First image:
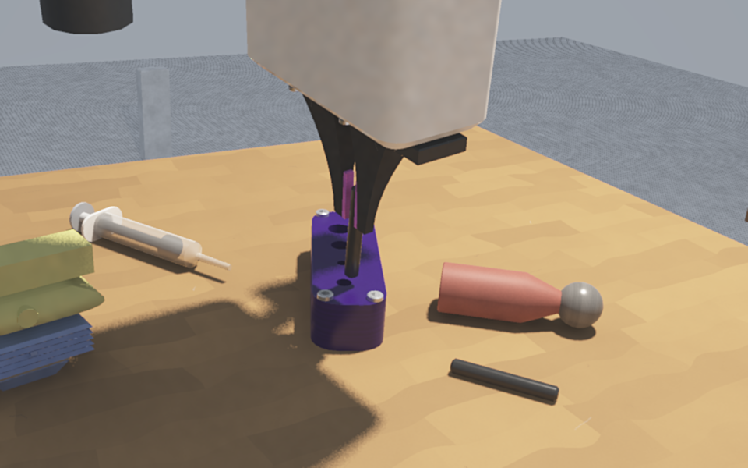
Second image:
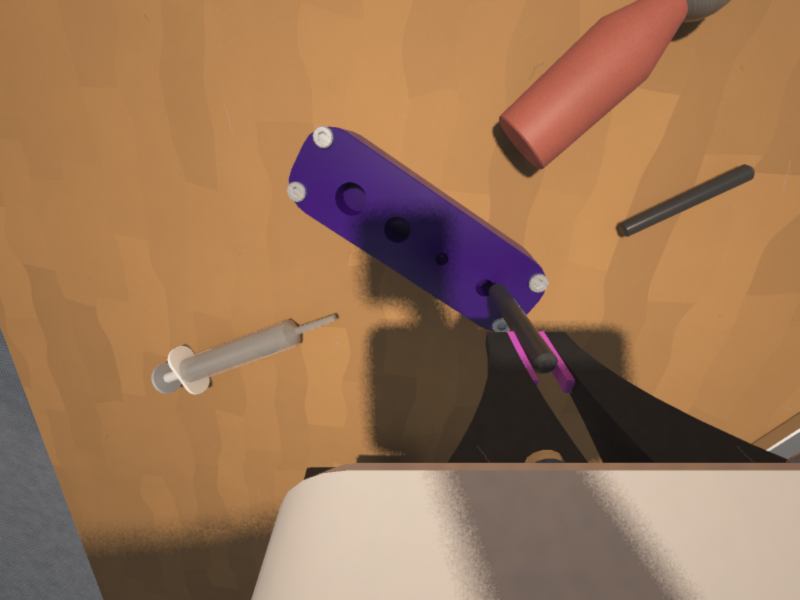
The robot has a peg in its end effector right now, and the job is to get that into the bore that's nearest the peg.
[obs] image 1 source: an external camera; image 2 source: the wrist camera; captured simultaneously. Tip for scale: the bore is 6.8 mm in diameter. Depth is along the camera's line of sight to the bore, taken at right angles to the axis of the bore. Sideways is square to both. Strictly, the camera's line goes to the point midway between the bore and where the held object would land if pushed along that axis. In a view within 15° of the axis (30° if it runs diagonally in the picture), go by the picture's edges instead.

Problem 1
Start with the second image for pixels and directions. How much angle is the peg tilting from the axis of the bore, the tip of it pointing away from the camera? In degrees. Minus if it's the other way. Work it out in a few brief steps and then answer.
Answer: If it were straight, the peg would be seen about 22° from end-on
It's seen about 30° from end-on
Its tail end leans 30 - 22 = 8° away from the camera, so its tip points towards the camera
=> -8

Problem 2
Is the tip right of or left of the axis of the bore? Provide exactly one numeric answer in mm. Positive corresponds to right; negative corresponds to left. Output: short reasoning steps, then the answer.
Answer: Tip at [497, 290], bore at [484, 288]
Gap along the axis ≈ 4.8 mm
Pushed straight in, it lands at [495, 285]
Its miss has a component of 10.5 px right
Scale that way ≈ 2.78 px/mm
Offset = 10.5 / 2.78 = 3.8 mm
=> +3.8

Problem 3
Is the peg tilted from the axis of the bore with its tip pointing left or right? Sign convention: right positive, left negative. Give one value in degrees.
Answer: -6
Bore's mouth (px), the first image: [343, 282]
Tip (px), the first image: [351, 275]
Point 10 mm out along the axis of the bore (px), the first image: [345, 261]
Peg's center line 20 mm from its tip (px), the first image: [354, 236]
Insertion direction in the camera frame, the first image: [-0.06, 0.91, 0.40]
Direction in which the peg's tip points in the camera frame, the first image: [-0.09, 0.83, 0.55]
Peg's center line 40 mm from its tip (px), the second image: [540, 356]
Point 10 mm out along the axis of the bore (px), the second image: [487, 298]
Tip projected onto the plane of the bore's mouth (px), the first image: [350, 285]

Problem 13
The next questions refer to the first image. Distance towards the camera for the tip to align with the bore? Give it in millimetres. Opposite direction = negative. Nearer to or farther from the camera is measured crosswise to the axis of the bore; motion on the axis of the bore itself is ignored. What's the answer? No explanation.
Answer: -2.3
